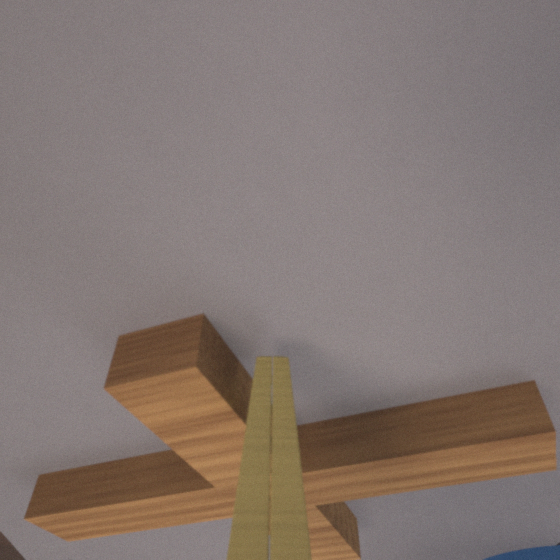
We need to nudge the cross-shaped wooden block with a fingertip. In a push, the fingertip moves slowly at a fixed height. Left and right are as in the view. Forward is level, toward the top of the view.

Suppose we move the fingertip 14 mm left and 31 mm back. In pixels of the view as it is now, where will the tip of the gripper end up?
[222, 436]

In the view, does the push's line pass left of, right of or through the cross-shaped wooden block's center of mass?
Left of it

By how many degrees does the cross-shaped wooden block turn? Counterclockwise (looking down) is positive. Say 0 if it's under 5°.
15
